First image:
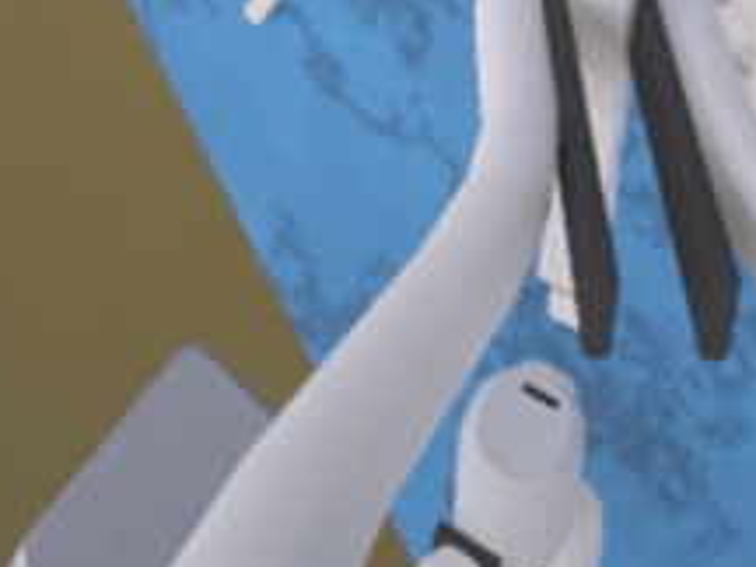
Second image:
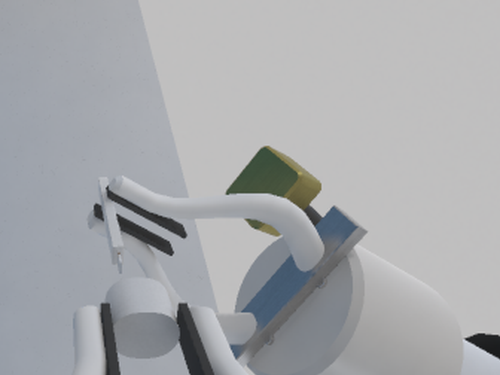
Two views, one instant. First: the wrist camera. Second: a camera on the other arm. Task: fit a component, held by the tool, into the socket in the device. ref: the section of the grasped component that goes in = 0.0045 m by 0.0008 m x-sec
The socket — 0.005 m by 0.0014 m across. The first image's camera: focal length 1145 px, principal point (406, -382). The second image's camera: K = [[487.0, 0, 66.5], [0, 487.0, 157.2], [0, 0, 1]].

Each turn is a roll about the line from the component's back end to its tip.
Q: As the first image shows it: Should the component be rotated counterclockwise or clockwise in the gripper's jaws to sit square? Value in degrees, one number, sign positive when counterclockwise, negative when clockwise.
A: 31
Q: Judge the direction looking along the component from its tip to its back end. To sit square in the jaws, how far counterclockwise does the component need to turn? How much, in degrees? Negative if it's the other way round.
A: -31
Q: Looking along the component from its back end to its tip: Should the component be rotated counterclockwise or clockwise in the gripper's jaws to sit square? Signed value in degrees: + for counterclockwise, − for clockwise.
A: 31
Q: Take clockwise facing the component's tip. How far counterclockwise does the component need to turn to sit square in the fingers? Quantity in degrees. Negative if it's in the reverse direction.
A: -31
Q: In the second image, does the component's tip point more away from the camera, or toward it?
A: Toward
